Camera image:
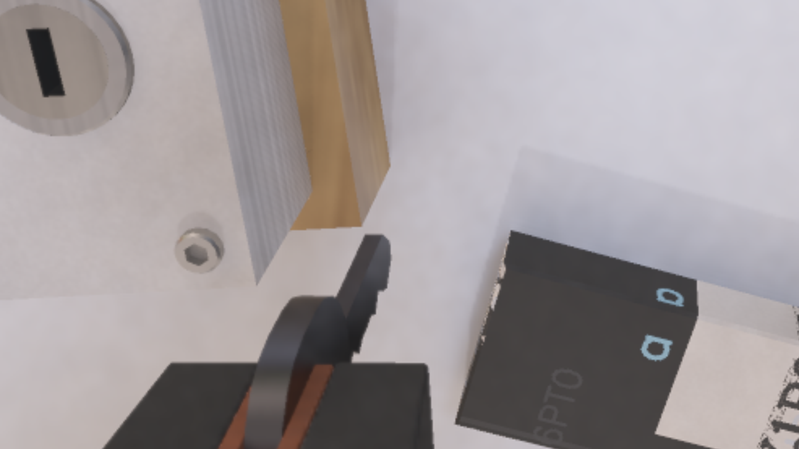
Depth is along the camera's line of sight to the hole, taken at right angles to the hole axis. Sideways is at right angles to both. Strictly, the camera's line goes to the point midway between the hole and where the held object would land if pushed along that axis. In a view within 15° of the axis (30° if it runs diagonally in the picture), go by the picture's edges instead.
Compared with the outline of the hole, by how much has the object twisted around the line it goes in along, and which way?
Clockwise, 4°.

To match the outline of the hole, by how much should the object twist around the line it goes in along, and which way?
Anticlockwise, 4°.

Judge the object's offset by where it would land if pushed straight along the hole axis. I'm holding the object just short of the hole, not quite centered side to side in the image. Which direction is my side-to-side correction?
Leftward.
